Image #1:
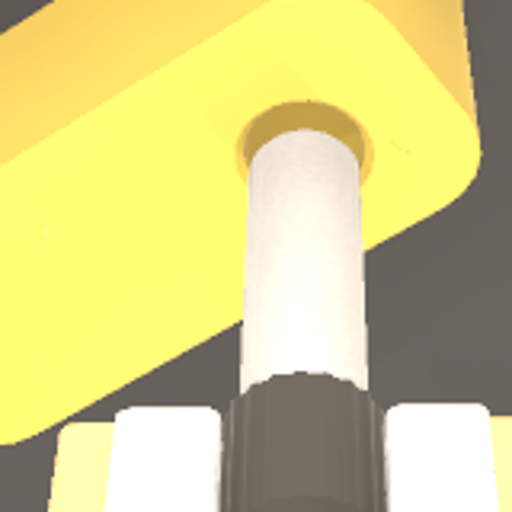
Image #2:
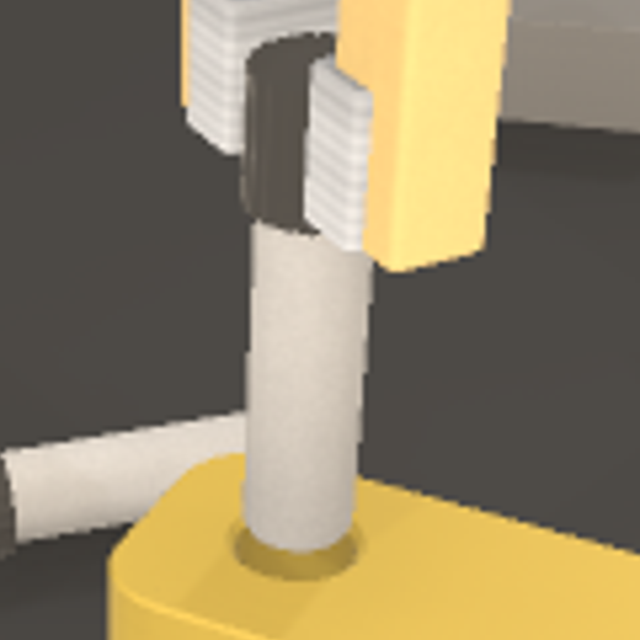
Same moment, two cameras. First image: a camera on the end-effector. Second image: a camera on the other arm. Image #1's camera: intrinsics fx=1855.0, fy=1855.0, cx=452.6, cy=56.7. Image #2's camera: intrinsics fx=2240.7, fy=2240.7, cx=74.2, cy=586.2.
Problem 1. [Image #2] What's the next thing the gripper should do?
It's lined up and straight, so guide it straight in.
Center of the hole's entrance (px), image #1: (304,156)
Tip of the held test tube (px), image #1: (304,169)
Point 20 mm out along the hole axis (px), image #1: (304,282)
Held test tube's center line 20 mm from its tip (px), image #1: (304,298)
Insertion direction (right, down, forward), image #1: [-0.06, -0.57, 0.82]
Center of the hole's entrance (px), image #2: (296,540)
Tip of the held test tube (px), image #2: (297,522)
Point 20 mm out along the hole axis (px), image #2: (305,377)
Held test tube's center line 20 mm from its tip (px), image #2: (306,358)
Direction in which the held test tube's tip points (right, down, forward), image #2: [0.01, 0.81, 0.59]
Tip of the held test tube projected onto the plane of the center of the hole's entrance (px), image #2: (296,540)
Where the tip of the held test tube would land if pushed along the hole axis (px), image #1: (304,156)
